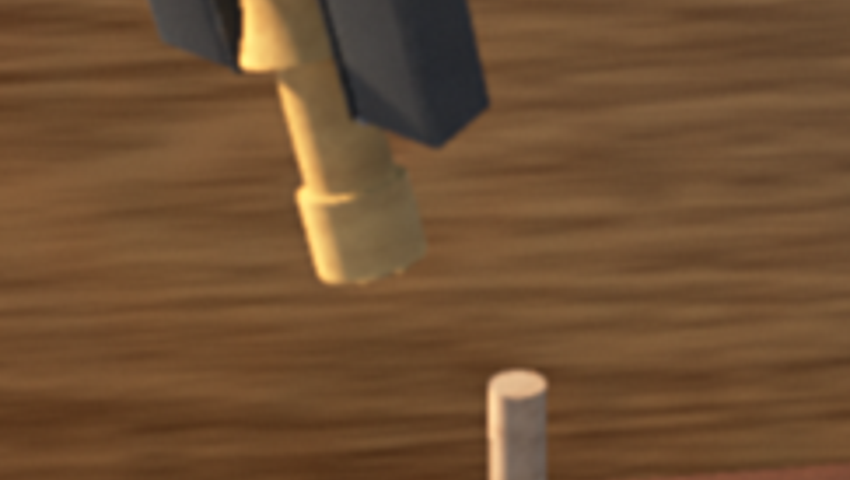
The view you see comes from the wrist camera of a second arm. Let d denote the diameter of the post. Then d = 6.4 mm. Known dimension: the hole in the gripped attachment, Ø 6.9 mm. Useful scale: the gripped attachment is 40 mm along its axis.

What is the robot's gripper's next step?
Tilt the gripped attachment's upper end 12 degrees right and 7 degrees toward the camera, pivoting on its lower end. Move the gripped attachment 15.6 mm right and 2.5 mm away from the camera. Then slide it straight on.
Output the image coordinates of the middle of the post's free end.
[517, 384]
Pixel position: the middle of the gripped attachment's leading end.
[374, 263]
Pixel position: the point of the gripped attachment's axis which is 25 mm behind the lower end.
[316, 47]
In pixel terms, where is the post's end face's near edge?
[518, 397]
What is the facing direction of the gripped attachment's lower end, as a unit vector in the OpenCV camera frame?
[0.19, 0.92, 0.33]
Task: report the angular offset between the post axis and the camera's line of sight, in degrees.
63 degrees
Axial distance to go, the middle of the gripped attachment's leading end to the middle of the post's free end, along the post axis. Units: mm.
16.8 mm
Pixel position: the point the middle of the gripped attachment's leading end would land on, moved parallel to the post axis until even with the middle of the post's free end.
[380, 399]
